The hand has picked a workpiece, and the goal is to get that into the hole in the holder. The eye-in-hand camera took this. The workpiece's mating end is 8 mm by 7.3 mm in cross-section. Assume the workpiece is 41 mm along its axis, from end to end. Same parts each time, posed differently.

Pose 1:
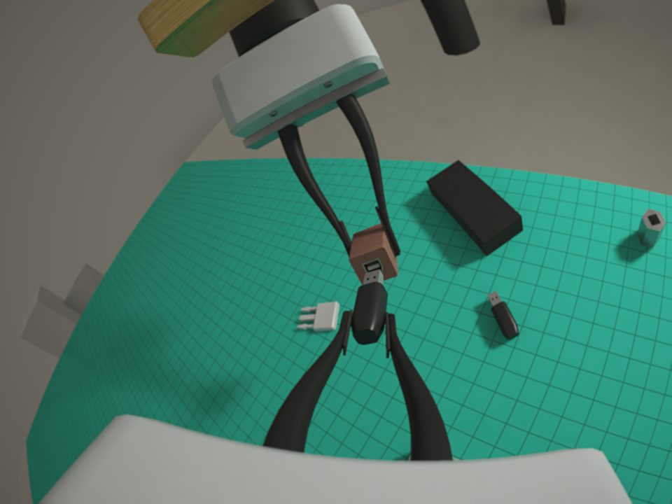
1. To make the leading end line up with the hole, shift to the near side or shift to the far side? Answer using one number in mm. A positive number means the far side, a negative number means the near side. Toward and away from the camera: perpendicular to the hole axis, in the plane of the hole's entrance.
+2.0
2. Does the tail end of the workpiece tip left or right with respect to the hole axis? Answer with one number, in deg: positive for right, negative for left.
-4
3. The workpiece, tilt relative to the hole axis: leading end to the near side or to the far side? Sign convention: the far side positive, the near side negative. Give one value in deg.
-4
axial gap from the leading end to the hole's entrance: 11.1 mm

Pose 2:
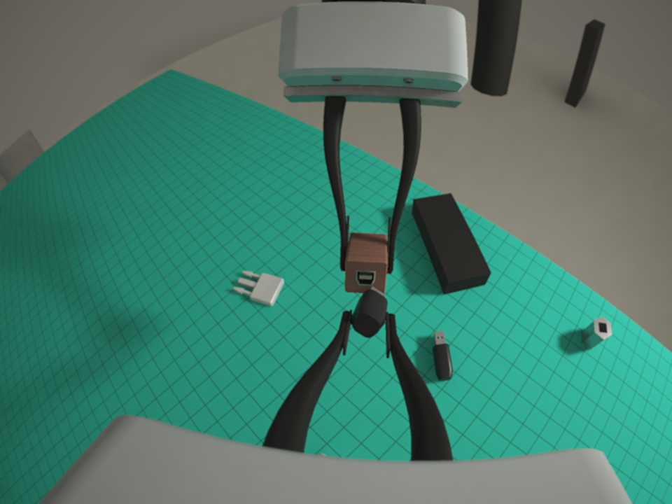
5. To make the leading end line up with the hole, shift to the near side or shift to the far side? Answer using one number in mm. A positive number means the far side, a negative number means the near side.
-9.4
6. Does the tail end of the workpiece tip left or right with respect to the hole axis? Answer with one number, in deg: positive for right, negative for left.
-5
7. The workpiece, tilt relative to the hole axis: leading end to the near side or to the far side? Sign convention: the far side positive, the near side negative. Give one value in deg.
+21
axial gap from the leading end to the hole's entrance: 2.0 mm

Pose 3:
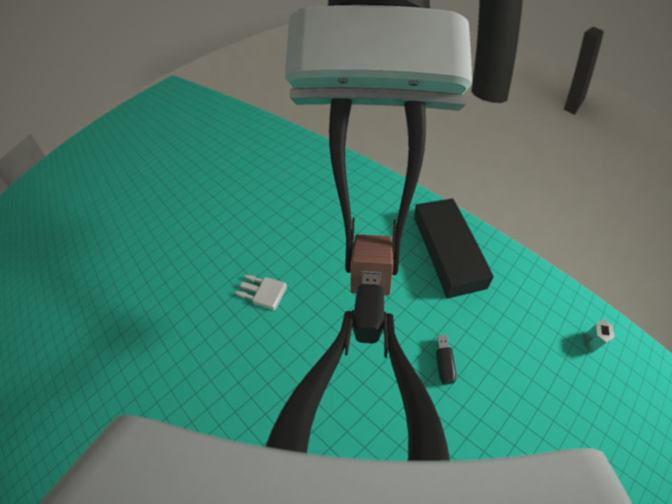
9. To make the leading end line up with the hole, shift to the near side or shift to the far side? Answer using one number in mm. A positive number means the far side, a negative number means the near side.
0.0
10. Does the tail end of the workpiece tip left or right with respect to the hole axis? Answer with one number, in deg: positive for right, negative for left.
0
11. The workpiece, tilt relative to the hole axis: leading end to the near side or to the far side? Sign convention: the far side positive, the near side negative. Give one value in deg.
0
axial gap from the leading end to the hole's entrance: 0.3 mm

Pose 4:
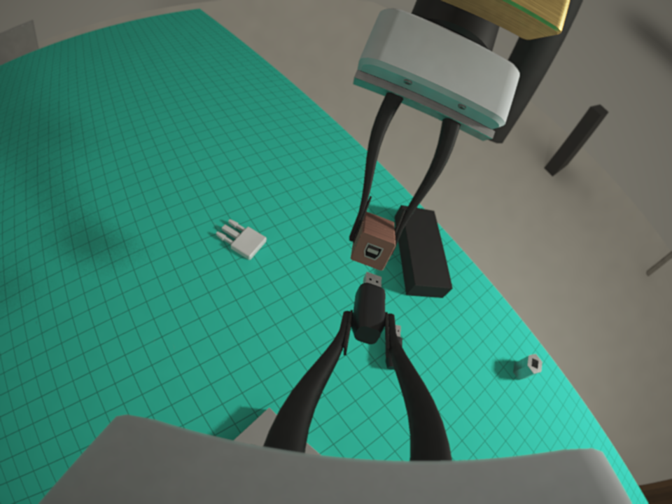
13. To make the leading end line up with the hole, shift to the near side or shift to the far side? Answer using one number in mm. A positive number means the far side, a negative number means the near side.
+0.1
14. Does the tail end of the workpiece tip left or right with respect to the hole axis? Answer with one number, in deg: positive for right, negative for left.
0
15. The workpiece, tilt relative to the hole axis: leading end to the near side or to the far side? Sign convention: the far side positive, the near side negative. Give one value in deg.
0
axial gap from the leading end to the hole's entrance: 28.1 mm

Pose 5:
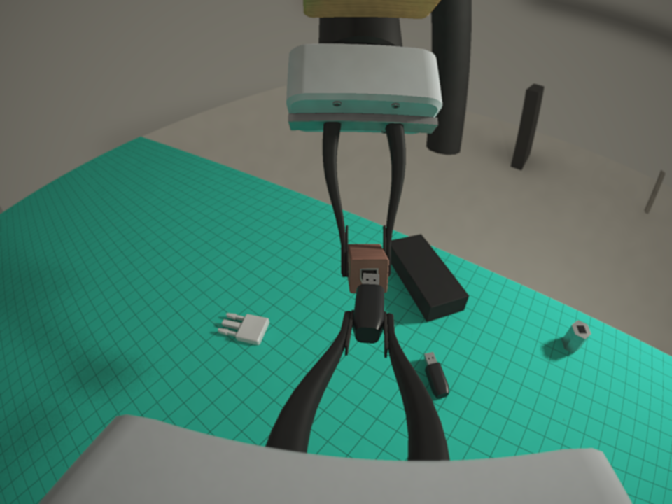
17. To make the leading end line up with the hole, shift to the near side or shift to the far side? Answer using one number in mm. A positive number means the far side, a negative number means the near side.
+3.1
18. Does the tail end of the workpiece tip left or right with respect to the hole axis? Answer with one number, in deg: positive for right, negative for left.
-12
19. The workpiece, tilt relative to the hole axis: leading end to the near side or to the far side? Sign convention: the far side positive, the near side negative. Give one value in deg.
-10
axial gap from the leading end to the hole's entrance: 12.1 mm

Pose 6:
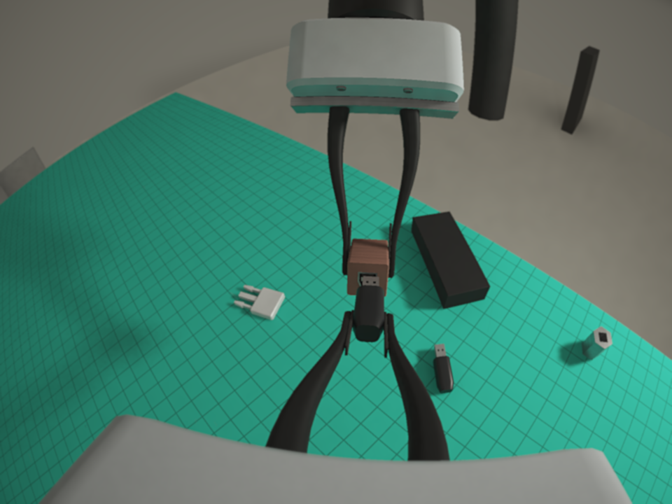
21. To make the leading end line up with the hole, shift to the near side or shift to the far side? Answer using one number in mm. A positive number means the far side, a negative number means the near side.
+0.1
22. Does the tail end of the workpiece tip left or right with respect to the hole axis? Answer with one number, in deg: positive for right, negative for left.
0
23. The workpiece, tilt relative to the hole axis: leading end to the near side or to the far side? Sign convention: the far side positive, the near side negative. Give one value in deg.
0
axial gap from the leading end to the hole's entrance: 2.3 mm
